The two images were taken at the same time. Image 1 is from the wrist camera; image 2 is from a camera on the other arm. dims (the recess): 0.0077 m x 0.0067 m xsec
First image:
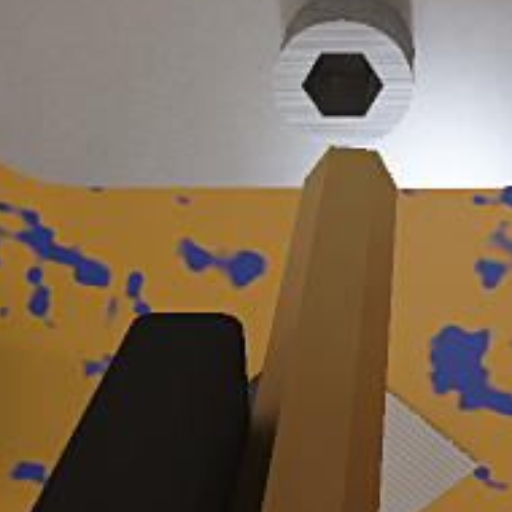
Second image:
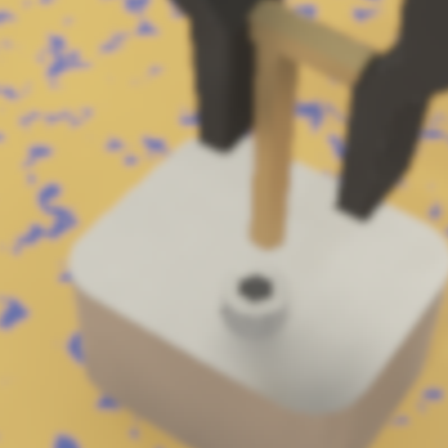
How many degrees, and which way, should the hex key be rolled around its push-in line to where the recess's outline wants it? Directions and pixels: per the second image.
5° counterclockwise.

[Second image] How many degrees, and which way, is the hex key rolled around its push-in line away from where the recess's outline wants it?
5° clockwise.

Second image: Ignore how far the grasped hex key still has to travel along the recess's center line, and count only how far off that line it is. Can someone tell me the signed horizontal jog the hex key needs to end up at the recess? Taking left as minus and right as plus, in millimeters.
-1.6 mm

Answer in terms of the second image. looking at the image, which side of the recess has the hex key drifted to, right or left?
right

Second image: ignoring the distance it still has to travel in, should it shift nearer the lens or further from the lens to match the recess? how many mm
further from the lens, 1.3 mm

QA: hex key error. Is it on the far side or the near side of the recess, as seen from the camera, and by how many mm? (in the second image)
Near side, 1.3 mm
